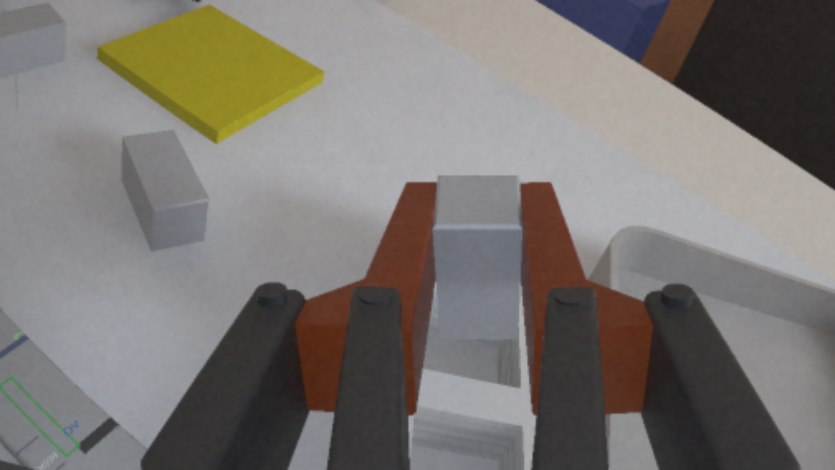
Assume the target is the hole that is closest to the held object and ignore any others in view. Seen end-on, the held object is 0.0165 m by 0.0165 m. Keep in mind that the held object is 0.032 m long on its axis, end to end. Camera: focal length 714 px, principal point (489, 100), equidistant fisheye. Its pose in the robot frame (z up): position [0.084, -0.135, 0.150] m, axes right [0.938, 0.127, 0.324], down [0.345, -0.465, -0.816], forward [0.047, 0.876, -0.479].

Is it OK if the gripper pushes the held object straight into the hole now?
Not yet. Tilt the held object's tail end 17.8° to the right and 6.4° further from the camera, pivoting on its leading end. Then slide it straight in.
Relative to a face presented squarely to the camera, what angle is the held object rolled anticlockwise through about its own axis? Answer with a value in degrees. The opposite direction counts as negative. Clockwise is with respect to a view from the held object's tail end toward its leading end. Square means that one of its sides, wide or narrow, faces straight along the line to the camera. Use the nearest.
-1.2
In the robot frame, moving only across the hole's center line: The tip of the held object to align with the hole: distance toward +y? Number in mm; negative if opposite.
2
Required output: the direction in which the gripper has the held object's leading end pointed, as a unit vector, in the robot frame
[0.32, 0.05, -0.95]
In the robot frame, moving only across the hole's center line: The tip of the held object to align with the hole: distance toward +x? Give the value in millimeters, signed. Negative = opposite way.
1
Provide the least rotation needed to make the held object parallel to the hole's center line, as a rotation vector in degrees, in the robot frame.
[-3, 19, 0]
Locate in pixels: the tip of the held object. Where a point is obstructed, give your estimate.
(479, 312)
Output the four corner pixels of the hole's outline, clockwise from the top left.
(425, 290), (518, 312), (521, 388), (418, 367)
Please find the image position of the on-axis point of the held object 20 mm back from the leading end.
(478, 246)
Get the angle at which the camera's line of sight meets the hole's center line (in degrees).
43.4°
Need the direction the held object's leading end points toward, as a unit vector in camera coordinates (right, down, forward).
[0.00, 0.86, 0.51]
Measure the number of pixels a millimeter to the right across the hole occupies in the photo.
4.3
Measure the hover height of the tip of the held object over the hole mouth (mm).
11 mm
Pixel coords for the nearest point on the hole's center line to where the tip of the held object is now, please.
(486, 309)
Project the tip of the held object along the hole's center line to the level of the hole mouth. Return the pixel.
(464, 341)
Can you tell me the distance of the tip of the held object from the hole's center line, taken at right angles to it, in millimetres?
2 mm
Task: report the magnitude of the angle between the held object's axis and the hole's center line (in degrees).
18.9°
